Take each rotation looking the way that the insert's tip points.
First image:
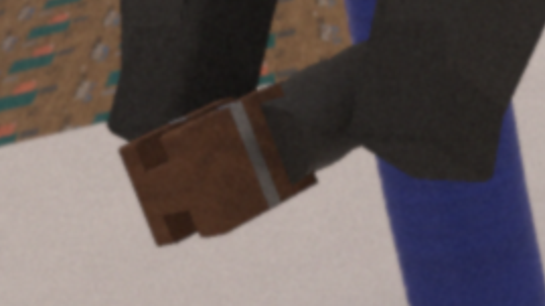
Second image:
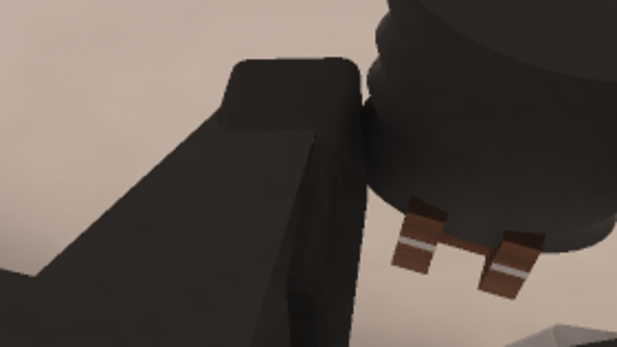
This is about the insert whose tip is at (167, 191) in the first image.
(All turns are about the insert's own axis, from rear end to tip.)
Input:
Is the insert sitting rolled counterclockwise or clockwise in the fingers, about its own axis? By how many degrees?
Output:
15 deg clockwise
